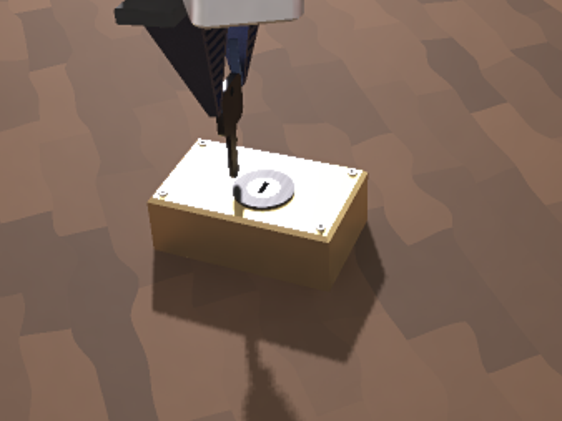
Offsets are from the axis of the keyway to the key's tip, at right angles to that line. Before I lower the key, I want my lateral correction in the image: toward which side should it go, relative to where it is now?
The right.
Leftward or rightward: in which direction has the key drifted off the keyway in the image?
Leftward
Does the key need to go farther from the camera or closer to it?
Closer to the camera, by 6 mm.
